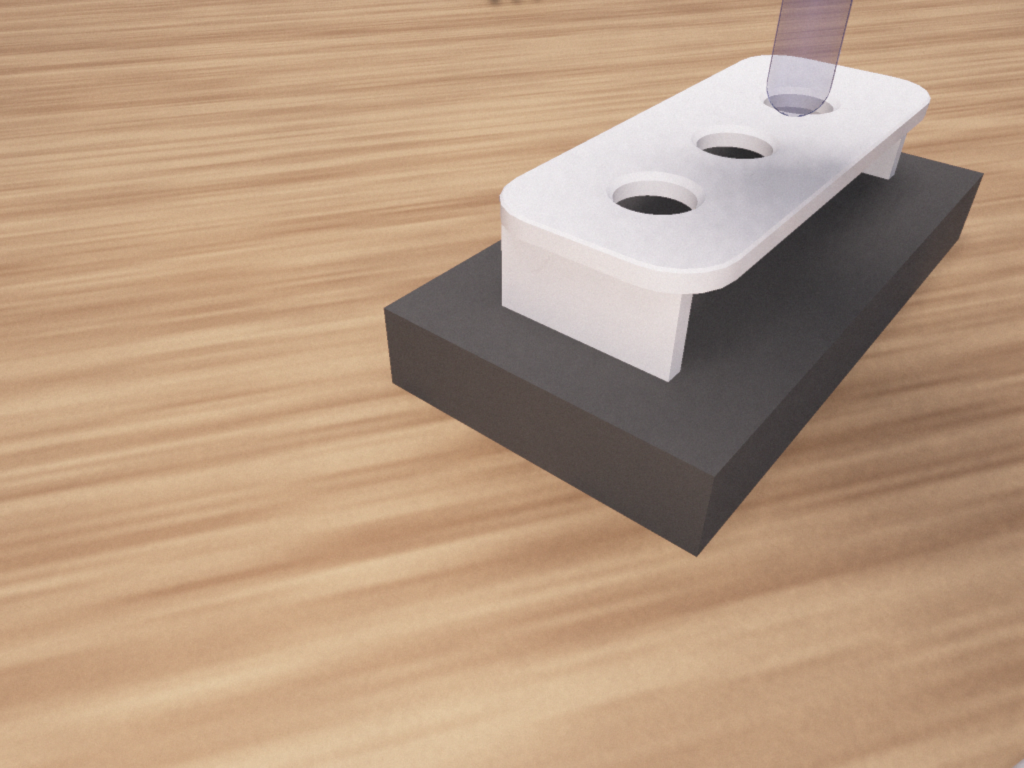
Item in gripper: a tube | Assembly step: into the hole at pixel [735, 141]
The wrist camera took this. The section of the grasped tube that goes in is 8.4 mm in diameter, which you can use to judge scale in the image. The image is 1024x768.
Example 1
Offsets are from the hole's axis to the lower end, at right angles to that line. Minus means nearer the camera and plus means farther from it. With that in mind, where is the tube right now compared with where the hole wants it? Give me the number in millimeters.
-10.9 mm

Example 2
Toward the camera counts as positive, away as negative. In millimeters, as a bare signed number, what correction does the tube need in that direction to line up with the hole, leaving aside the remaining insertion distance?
-10.9

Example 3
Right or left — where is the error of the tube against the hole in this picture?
Right

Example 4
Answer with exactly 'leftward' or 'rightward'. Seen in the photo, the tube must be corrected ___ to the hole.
leftward
